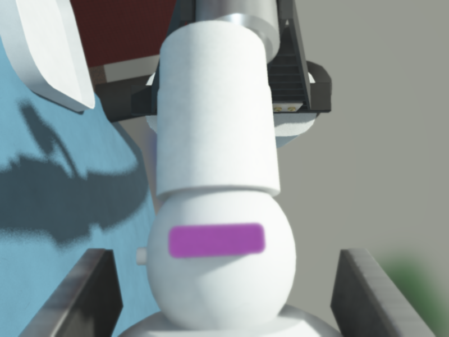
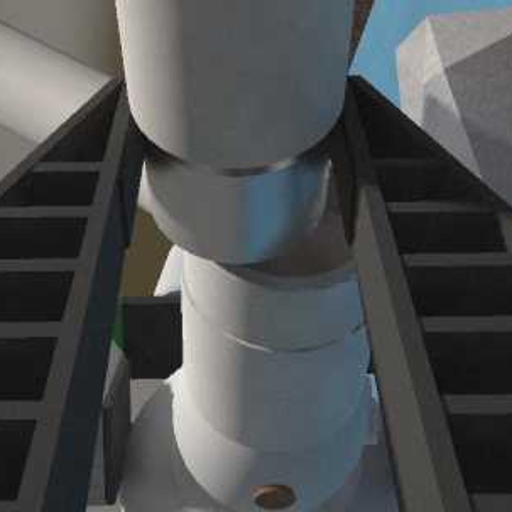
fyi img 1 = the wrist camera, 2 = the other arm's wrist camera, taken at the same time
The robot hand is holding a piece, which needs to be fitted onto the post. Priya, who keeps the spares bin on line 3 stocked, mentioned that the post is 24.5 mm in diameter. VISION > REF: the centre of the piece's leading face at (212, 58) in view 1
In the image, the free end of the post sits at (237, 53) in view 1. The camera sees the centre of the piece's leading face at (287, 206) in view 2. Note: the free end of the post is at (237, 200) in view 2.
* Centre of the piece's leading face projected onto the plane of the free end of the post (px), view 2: (288, 199)
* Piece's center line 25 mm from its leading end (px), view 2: (278, 312)

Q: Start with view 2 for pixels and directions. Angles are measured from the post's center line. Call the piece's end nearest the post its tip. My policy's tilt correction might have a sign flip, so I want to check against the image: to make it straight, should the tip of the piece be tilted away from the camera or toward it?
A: The tip should be tilted toward the camera.

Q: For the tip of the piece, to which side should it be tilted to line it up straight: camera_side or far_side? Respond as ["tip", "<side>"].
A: ["tip", "camera_side"]
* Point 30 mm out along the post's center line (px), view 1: (240, 150)
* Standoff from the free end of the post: 1.4 mm
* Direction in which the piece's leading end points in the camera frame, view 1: [-0.05, -0.97, 0.24]
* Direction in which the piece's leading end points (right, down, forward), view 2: [0.02, -0.76, -0.65]
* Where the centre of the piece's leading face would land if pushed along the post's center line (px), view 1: (212, 54)
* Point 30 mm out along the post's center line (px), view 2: (239, 317)

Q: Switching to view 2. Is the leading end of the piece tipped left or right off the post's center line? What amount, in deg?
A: 2° right

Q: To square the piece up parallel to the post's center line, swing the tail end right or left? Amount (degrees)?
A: 2° right
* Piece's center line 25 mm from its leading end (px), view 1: (216, 140)
